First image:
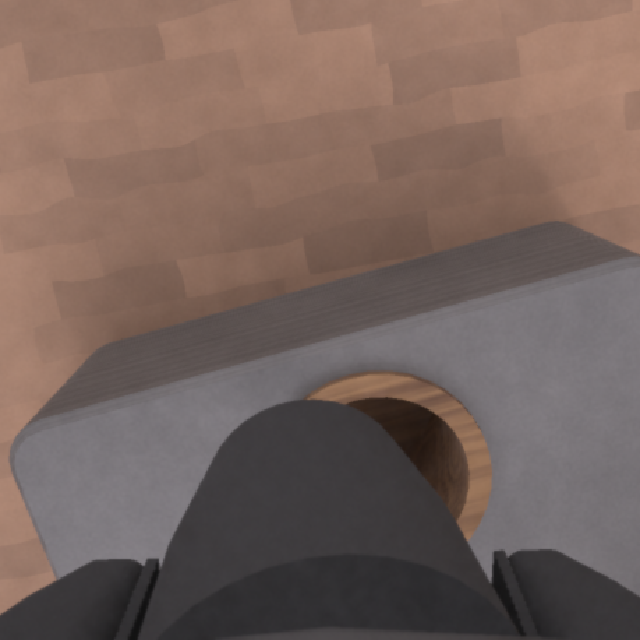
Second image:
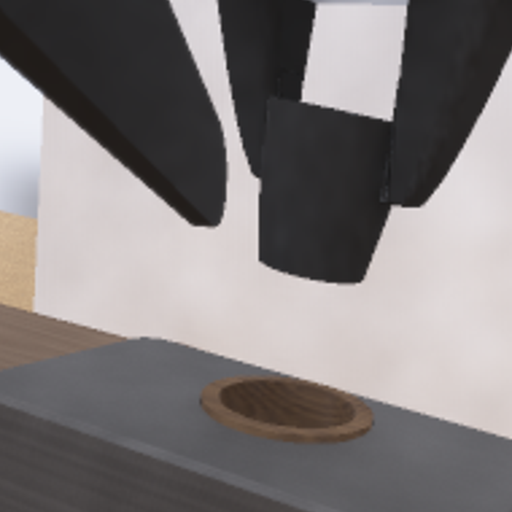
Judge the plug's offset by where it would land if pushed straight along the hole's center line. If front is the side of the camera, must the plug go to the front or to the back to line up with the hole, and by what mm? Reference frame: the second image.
To the front, 20.1 mm.

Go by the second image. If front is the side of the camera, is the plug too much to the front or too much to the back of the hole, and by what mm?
Too much to the back, 20.1 mm.

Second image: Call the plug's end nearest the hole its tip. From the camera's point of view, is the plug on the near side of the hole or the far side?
The far side.

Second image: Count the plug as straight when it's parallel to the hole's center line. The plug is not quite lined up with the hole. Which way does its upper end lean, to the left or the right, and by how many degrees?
To the right, 3°

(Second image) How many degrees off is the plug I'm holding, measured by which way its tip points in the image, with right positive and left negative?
-3°

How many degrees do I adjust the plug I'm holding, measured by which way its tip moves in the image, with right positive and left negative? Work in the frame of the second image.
3°

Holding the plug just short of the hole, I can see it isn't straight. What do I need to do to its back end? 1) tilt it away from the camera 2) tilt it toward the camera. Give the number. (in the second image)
1

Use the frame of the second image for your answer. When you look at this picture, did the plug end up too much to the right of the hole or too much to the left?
right

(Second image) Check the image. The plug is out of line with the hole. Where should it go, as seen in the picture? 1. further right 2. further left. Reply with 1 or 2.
2
